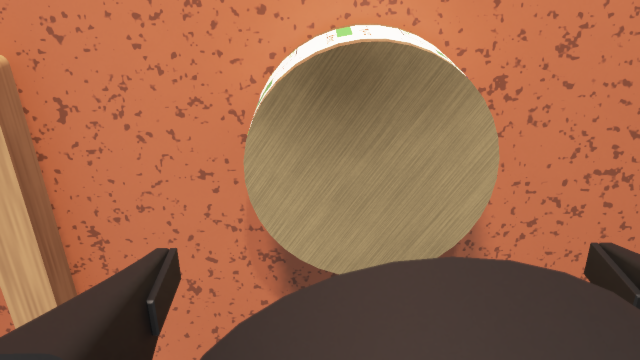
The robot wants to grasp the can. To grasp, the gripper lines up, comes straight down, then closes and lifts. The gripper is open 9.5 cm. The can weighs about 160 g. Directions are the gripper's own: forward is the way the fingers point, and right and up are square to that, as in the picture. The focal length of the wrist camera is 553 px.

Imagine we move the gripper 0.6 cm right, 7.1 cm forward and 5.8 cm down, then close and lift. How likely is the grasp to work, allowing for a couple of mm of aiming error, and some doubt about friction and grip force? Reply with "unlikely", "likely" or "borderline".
unlikely
